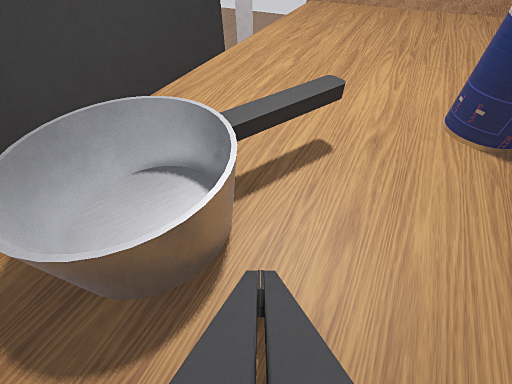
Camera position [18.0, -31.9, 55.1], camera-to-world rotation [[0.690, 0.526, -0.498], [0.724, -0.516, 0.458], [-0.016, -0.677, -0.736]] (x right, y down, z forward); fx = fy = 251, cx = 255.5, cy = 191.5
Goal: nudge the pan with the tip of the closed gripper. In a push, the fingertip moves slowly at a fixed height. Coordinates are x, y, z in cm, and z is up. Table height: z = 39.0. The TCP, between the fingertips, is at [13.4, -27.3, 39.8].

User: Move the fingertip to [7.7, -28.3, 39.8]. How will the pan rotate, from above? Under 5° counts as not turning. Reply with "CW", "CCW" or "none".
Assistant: none
